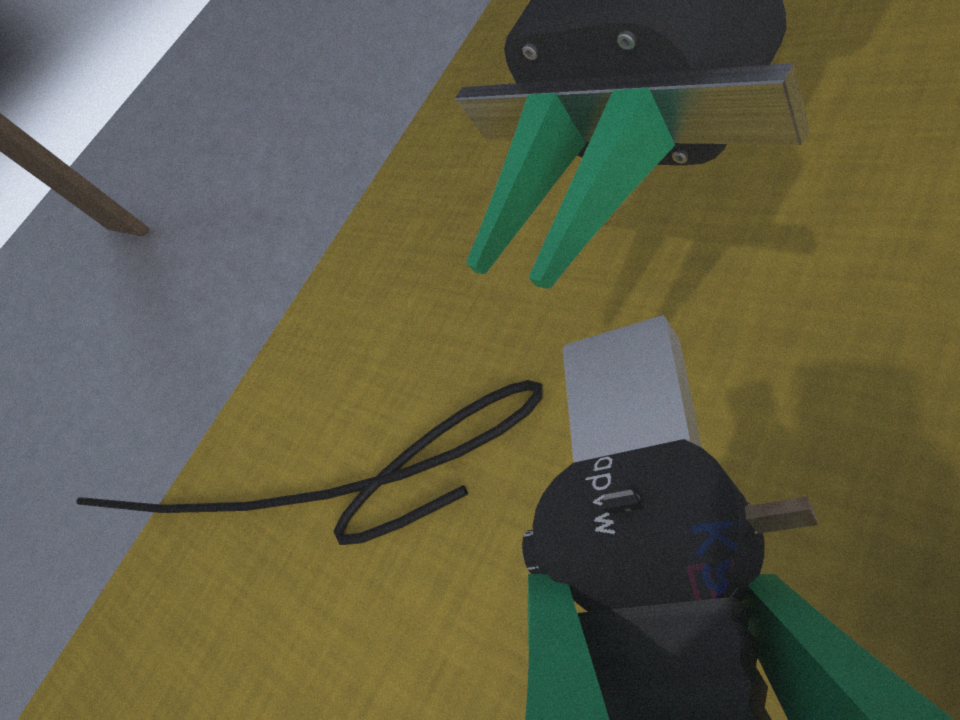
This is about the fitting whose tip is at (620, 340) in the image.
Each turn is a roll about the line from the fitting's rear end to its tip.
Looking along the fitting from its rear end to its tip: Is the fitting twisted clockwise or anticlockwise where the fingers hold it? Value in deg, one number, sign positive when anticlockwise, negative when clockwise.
+31
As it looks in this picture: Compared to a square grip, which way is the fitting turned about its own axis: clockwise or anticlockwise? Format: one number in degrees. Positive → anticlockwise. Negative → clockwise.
+31
